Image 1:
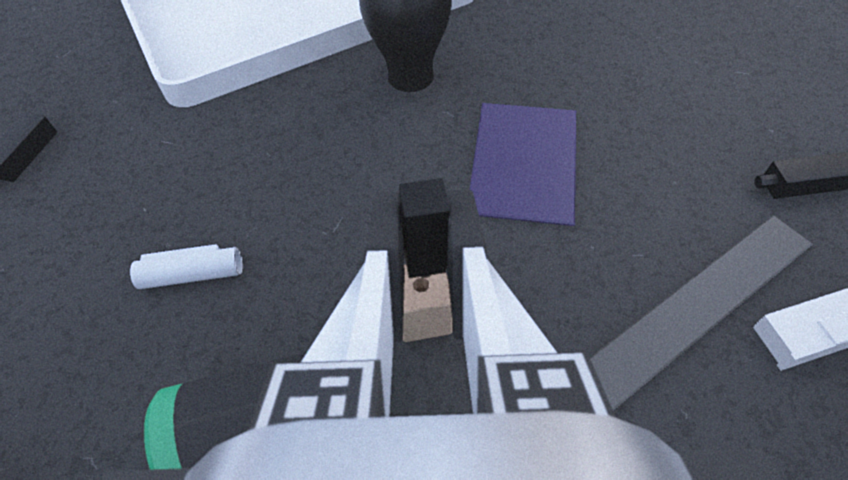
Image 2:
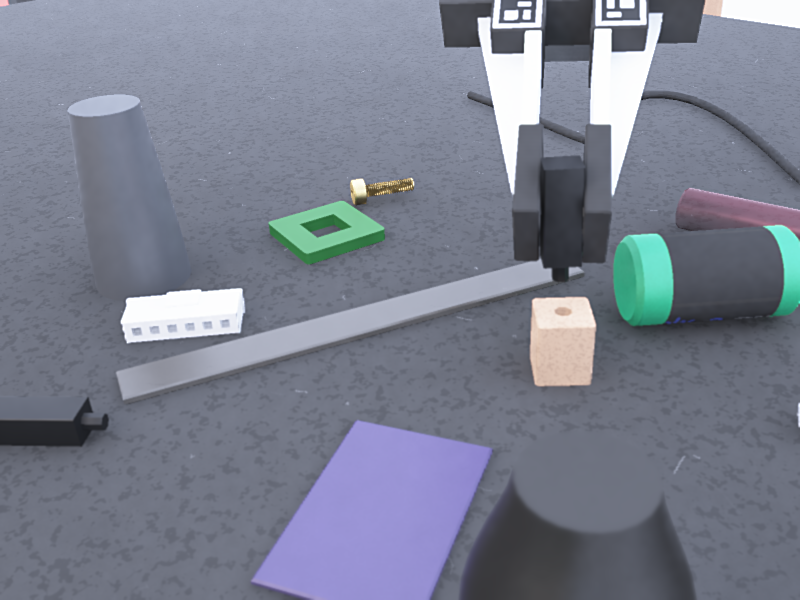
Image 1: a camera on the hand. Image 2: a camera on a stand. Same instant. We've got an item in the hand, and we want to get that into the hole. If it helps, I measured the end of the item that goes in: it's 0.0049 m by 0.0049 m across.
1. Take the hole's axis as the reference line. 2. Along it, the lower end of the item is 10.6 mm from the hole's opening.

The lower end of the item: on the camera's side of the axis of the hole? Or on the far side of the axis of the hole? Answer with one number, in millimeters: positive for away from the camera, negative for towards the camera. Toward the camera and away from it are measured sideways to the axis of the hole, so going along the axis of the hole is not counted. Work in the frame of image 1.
-1.5
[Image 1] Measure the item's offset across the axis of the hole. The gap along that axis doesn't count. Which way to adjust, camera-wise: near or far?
Far.
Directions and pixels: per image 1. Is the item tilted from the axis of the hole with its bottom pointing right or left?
left
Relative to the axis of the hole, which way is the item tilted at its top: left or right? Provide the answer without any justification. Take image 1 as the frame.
right
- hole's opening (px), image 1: [421, 285]
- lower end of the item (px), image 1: [424, 271]
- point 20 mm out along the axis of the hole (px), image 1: [418, 250]
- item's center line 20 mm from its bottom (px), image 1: [424, 234]
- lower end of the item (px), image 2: [560, 278]
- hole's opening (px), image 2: [563, 311]
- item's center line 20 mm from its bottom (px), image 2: [561, 216]
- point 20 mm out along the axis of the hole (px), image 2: [566, 252]
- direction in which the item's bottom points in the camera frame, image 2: [0.08, 0.87, 0.48]
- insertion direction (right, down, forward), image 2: [0.05, 0.86, 0.51]
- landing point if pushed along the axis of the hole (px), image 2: [558, 308]
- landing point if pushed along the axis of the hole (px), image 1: [425, 288]
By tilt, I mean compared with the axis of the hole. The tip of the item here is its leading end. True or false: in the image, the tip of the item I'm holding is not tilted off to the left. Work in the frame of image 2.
True
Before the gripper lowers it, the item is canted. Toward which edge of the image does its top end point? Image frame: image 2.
Left
